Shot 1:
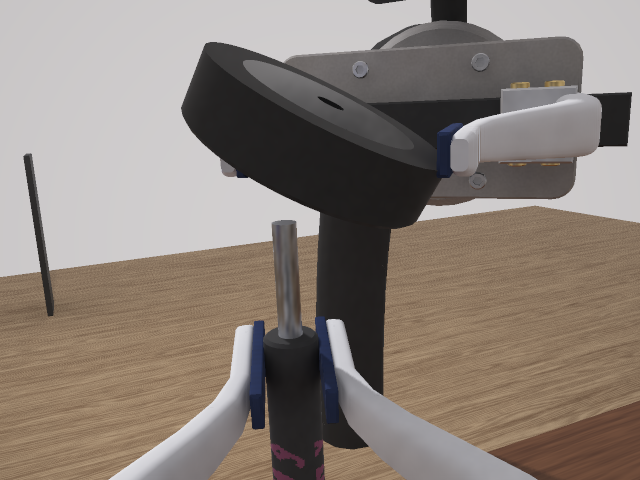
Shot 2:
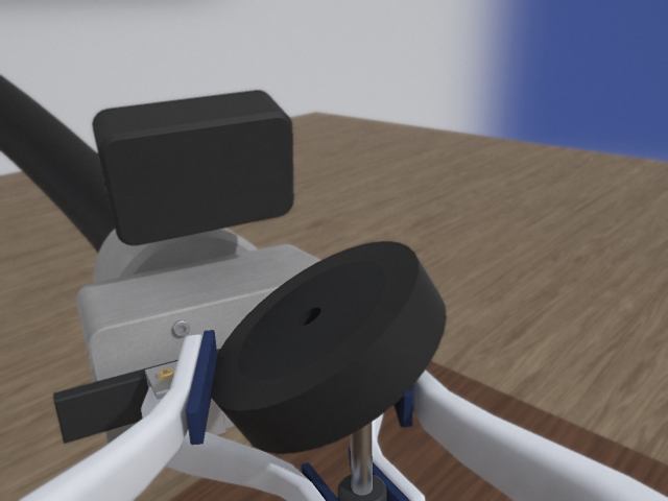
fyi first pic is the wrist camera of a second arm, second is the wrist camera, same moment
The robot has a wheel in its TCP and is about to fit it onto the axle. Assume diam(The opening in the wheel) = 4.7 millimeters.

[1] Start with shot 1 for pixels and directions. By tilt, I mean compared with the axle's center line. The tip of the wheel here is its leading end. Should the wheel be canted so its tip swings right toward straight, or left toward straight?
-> Right
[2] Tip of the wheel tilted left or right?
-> Left
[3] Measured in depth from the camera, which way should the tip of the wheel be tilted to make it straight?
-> Toward the camera
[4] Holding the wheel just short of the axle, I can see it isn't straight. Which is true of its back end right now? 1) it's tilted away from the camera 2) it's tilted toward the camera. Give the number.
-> 2
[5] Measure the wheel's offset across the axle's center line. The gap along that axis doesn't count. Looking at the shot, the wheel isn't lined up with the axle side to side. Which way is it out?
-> Right
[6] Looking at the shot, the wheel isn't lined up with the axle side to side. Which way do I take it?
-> Left
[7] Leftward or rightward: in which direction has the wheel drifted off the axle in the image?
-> Rightward
